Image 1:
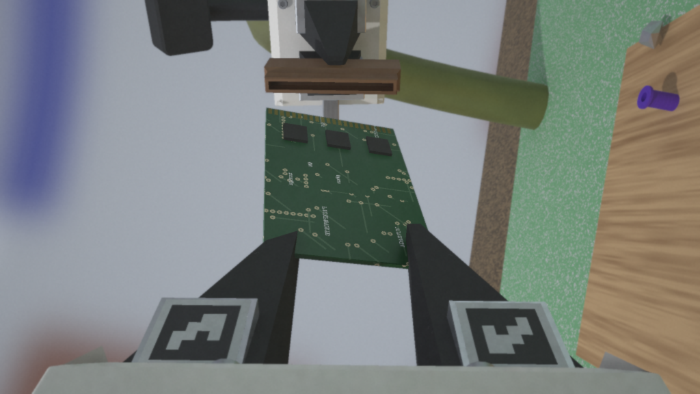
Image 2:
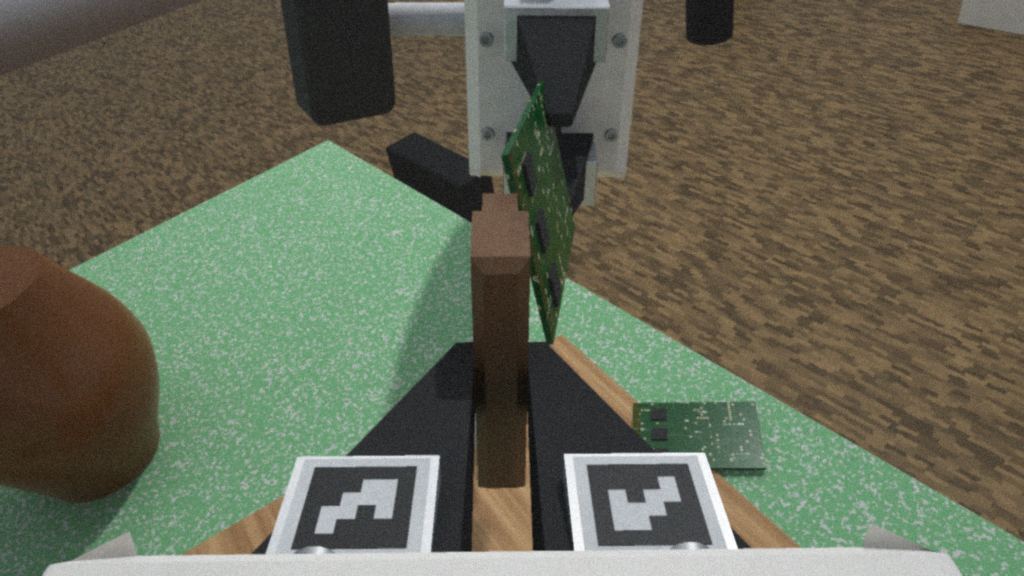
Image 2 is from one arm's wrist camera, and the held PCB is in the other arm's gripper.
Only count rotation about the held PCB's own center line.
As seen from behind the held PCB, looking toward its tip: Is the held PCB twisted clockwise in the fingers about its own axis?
Yes
